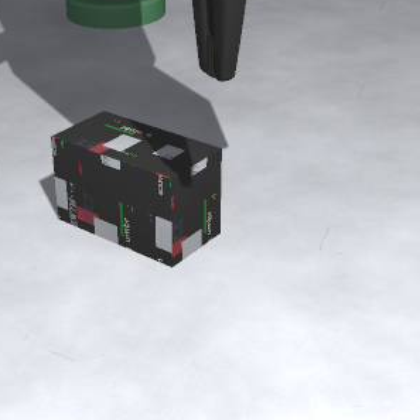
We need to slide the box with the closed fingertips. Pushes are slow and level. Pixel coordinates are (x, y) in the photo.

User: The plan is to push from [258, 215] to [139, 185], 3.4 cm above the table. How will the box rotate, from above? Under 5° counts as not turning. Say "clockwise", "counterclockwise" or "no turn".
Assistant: clockwise

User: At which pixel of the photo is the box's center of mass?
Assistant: [136, 185]

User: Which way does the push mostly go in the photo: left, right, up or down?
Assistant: left
